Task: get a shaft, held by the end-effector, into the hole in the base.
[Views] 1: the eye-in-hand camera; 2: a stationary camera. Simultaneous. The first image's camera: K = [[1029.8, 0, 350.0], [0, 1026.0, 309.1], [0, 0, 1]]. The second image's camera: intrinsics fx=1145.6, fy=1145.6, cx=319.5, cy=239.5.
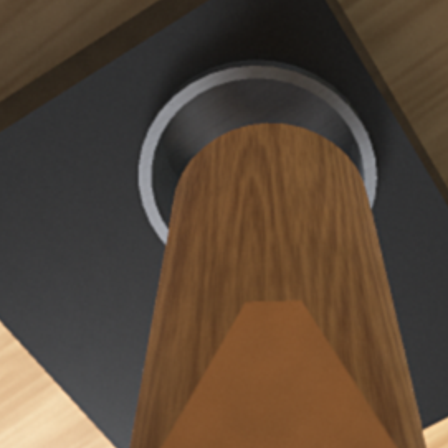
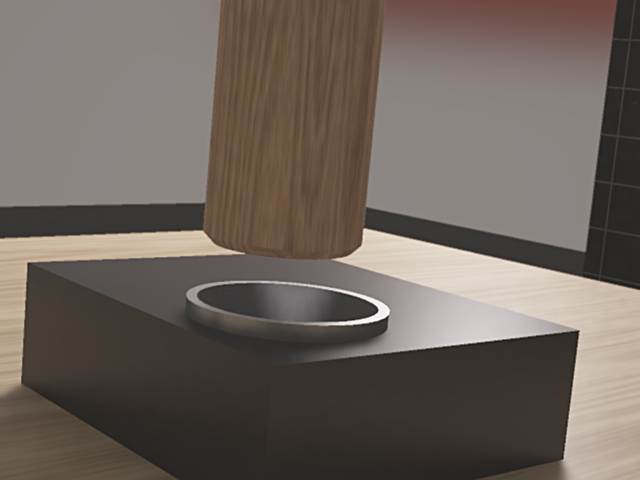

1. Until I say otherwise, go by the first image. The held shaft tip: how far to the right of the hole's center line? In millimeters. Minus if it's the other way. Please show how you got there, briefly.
Tip at (271, 211), hole at (258, 182)
Gap along the axis ≈ 10.7 mm
Pushed straight in, it lands at (271, 186)
Its miss has a component of 12.2 px to the right
Scale that way ≈ 5.89 px/mm
Offset = 12.2 / 5.89 = 2.1 mm
Answer: 2.1
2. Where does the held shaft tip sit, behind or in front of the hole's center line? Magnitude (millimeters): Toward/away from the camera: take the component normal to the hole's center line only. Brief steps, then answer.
The first image: tip at (271, 211), hole at (258, 182)
The second image: tip at (282, 246), hole at (288, 301)
Let g be the gap along the axis, d the offset away from the first image's camera, and s the offset to the right in the first image
s ≈ 2.1 mm
In the first image it looks 4.8 mm out along the axis: 0.38 g + 0.92 d - 0.01 s = 4.8
In the second image it looks 10.6 mm out along the axis: 0.98 g + 0.2 d - 0.02 s = 10.6
Solving: g = 10.7 mm, d = 0.8 mm
Answer: 0.8 mm behind
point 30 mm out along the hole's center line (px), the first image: (259, 261)
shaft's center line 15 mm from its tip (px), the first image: (273, 252)
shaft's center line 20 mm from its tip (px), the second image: (290, 145)
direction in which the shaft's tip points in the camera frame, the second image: [-0.09, 0.98, 0.15]
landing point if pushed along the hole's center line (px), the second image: (277, 299)
